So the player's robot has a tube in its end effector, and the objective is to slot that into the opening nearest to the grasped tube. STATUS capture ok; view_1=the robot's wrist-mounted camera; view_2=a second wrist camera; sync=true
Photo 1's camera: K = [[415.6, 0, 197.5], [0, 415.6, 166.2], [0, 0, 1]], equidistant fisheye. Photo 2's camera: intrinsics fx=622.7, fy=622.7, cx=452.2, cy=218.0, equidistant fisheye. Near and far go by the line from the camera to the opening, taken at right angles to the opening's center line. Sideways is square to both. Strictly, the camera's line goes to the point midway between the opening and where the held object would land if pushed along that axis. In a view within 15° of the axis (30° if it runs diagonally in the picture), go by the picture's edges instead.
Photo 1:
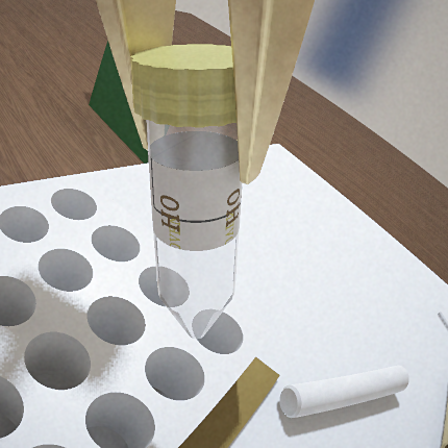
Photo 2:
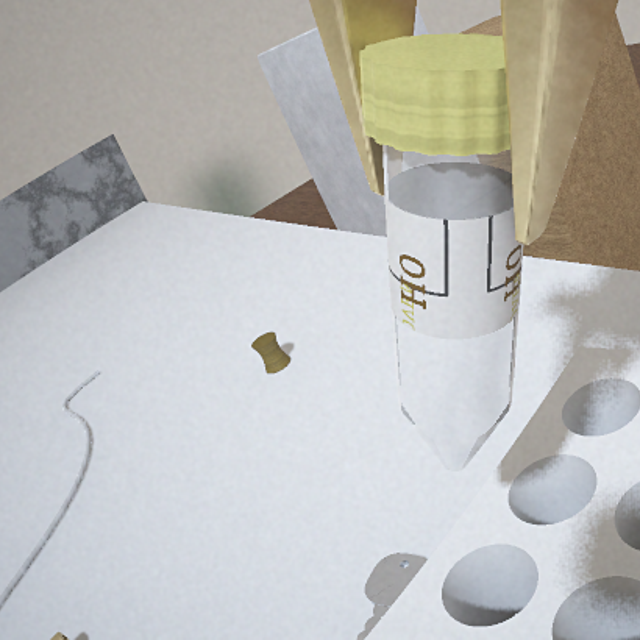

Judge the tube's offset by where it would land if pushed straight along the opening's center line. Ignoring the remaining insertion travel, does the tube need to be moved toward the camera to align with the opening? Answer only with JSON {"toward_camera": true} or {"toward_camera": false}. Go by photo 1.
{"toward_camera": false}
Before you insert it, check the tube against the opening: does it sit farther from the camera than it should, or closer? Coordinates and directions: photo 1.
Closer
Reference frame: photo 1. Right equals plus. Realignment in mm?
2 mm
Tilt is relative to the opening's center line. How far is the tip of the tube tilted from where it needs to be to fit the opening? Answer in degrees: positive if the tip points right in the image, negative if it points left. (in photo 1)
+21°
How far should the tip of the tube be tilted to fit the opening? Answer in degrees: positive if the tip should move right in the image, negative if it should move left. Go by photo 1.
-21°
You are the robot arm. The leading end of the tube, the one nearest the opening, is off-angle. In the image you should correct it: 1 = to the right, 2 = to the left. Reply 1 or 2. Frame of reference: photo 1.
2
